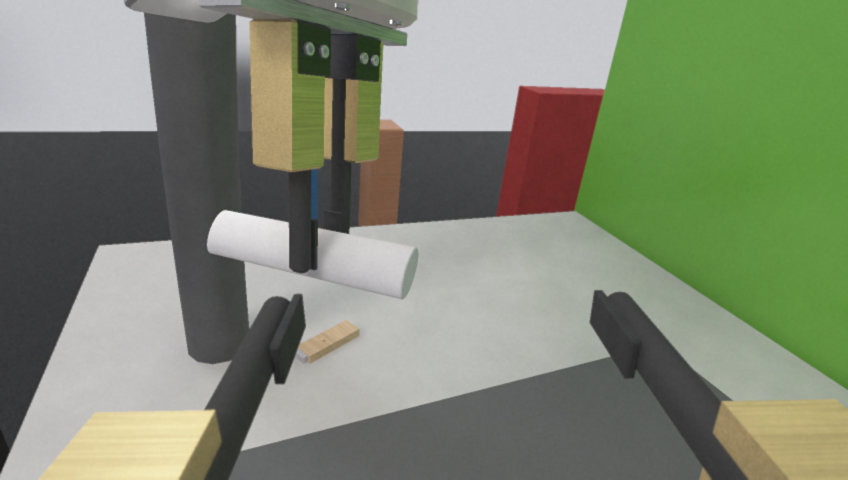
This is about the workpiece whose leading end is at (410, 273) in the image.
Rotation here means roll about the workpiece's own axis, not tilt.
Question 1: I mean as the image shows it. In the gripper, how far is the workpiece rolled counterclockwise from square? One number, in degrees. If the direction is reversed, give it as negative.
-32

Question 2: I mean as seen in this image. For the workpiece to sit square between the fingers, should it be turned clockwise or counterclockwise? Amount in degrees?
Counterclockwise, 32 degrees

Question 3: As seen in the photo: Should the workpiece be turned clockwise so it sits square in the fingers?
No
